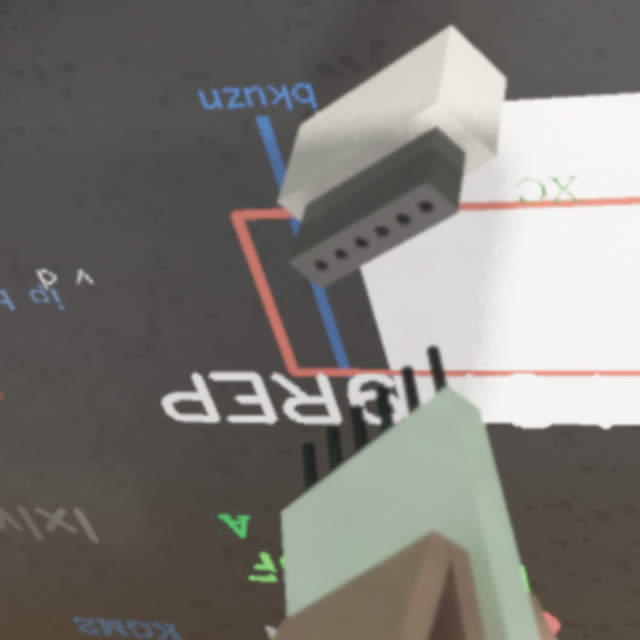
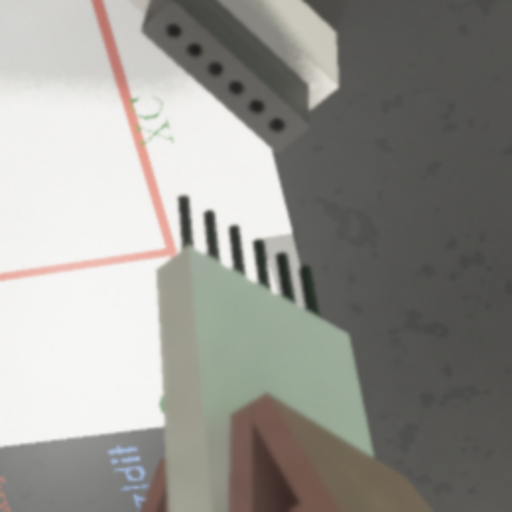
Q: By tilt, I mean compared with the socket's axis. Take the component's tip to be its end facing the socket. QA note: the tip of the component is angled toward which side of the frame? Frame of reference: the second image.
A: Left

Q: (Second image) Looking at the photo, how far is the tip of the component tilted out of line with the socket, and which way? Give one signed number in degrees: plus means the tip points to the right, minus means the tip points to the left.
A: -10°

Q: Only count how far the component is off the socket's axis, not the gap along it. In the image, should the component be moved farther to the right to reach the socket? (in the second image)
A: No

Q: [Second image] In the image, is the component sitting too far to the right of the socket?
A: Yes

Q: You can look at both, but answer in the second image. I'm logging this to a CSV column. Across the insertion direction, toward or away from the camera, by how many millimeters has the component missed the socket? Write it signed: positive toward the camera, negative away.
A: -3.3

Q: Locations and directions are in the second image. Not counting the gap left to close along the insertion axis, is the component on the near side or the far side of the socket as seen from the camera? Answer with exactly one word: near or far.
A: far

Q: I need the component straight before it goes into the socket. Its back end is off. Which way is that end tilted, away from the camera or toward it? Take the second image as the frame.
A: Away from the camera.

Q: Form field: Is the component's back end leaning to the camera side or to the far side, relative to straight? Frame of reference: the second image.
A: The back end leans 14° to the far side.
